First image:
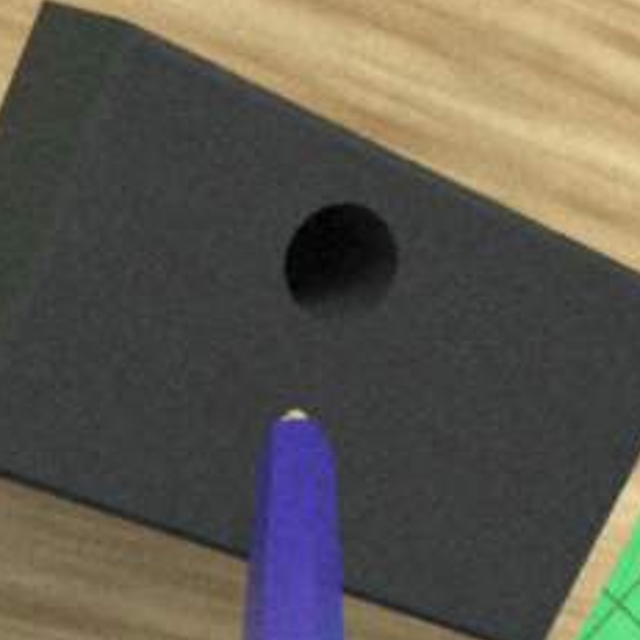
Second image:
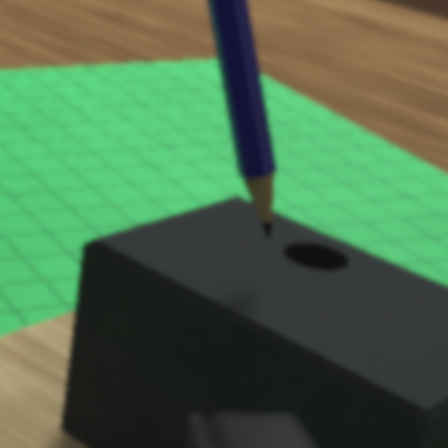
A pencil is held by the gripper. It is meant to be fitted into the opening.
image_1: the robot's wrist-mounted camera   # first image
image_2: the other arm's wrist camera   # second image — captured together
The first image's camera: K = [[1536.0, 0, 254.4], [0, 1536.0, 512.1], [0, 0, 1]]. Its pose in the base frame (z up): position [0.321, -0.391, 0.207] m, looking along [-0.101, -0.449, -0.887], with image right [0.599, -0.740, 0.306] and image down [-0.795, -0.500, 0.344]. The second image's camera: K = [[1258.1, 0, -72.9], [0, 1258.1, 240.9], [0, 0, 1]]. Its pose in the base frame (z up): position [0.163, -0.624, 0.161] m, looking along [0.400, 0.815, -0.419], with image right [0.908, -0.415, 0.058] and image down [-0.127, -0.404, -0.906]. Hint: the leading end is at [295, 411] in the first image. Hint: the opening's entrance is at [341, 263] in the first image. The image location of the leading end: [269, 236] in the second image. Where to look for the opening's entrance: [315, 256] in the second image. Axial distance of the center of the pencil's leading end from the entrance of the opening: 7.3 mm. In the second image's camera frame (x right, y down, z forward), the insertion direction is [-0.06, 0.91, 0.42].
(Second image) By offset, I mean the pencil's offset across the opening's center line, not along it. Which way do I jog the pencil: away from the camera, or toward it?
away

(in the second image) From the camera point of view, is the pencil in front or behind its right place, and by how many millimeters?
In front, 12.1 mm

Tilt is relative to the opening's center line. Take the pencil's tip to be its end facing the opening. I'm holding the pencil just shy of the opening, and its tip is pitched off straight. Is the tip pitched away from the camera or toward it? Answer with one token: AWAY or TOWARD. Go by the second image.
TOWARD

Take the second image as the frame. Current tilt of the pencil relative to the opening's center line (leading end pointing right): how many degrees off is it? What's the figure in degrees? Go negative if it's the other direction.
19

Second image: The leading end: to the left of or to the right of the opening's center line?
left

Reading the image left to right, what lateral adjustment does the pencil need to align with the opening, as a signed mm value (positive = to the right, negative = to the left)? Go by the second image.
+9.1 mm
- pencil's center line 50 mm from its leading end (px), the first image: [293, 614]
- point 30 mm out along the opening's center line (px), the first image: [465, 333]
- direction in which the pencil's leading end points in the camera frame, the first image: [0.03, -0.35, 0.94]
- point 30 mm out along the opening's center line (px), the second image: [346, 110]
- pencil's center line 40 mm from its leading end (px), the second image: [231, 27]
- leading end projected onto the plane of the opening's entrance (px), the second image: [262, 271]
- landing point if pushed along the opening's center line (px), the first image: [272, 391]
